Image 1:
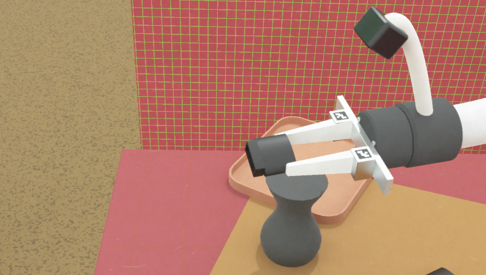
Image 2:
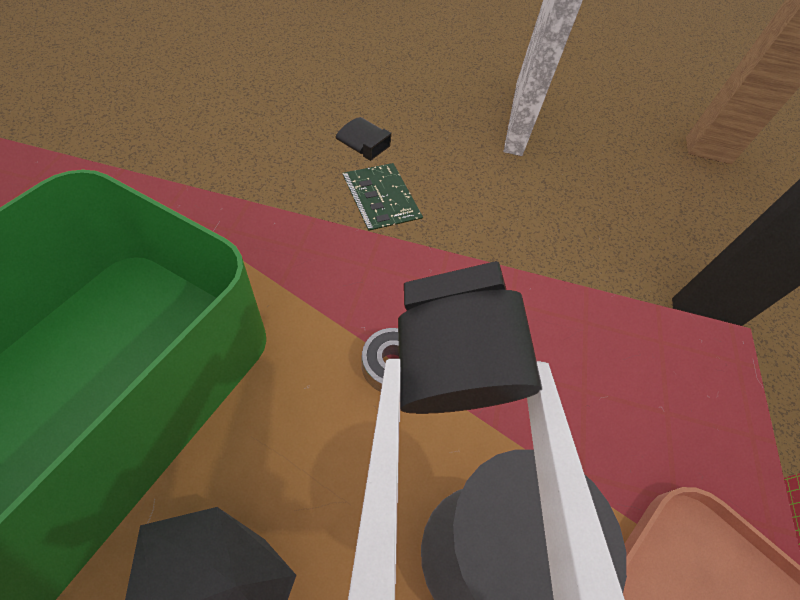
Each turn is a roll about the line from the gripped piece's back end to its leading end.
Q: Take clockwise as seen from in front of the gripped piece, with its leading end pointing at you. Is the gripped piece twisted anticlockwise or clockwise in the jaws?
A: clockwise
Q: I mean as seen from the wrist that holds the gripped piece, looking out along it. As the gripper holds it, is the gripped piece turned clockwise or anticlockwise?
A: anticlockwise
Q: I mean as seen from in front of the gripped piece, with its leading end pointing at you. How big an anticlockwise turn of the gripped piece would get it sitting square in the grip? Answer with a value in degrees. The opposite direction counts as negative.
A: 19
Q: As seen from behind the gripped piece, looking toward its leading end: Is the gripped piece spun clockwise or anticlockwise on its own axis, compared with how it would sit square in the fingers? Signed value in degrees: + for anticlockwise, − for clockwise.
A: 19
